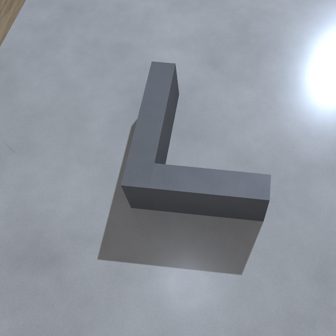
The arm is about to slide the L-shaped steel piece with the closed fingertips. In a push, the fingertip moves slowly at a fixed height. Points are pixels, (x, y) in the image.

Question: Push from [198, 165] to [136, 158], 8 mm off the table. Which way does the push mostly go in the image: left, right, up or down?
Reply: left

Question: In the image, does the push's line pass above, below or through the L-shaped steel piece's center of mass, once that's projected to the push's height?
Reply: Through it

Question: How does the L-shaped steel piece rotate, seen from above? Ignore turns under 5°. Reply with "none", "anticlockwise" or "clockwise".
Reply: none
